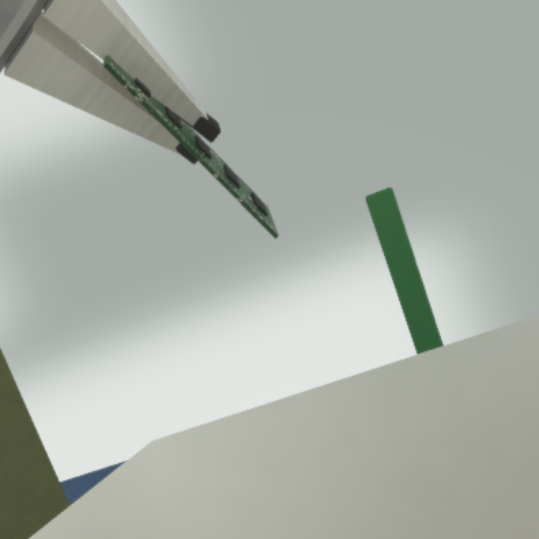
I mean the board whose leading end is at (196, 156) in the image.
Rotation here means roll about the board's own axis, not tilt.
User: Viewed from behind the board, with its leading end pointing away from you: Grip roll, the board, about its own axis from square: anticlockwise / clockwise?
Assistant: anticlockwise
